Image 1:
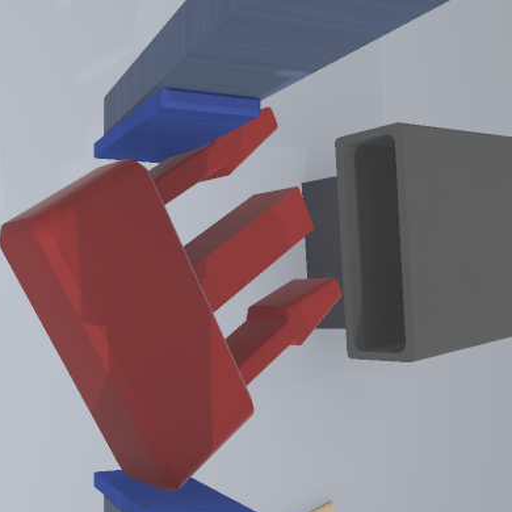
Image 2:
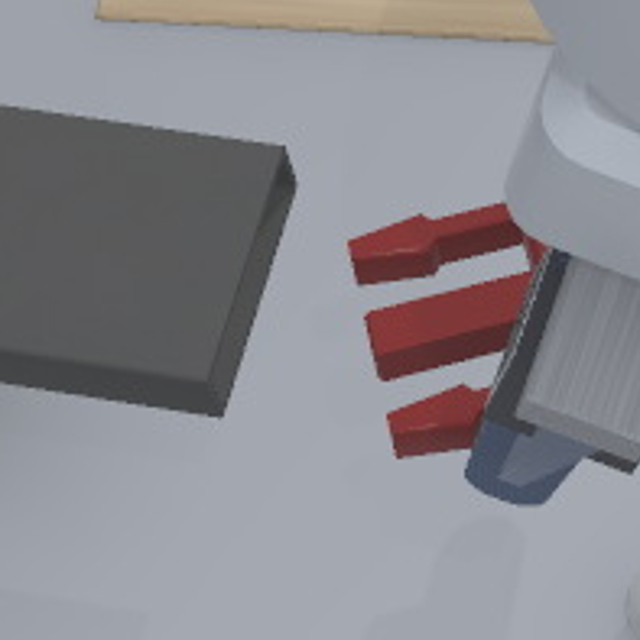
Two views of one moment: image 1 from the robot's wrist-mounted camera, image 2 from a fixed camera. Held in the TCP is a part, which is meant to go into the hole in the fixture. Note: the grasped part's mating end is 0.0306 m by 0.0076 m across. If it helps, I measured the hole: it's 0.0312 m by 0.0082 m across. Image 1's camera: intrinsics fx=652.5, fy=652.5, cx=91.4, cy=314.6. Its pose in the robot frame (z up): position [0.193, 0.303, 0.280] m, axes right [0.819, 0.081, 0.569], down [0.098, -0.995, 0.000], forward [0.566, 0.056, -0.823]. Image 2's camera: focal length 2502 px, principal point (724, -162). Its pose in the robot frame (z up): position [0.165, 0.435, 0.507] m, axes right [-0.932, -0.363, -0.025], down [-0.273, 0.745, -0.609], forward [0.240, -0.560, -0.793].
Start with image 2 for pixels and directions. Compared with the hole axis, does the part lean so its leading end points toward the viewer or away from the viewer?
toward
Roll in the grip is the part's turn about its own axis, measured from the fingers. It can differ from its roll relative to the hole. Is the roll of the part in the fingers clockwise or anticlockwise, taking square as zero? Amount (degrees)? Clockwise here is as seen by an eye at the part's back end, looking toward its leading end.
1 degree clockwise
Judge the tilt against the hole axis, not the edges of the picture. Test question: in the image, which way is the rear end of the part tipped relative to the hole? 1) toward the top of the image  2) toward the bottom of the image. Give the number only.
1
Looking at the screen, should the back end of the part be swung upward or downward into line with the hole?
downward
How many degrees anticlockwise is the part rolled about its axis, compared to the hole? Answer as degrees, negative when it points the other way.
0
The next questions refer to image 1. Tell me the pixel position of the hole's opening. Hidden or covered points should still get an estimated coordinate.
(373, 246)
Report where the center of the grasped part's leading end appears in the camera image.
(285, 209)
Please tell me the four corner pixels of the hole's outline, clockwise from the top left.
(342, 144), (394, 132), (406, 353), (354, 351)
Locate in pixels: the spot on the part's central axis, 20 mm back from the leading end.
(189, 285)
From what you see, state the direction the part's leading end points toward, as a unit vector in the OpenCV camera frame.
[0.72, -0.53, 0.46]
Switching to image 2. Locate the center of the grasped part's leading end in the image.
(371, 348)
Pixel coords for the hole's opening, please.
(254, 279)
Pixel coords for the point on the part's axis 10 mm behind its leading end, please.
(450, 327)
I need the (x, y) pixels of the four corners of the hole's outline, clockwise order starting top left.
(283, 156), (293, 188), (223, 407), (210, 377)
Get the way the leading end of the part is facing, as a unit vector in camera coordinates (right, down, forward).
[-0.96, 0.22, -0.18]
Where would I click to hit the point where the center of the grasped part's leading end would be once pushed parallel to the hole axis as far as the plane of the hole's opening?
(243, 328)
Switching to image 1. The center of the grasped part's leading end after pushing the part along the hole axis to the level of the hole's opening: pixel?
(357, 208)
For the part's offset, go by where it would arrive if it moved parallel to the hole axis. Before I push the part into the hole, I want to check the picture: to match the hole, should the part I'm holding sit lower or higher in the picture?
lower
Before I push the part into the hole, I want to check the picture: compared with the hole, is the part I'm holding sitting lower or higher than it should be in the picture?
higher
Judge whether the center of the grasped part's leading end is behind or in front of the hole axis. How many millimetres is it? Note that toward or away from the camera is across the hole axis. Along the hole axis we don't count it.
2.7 mm behind
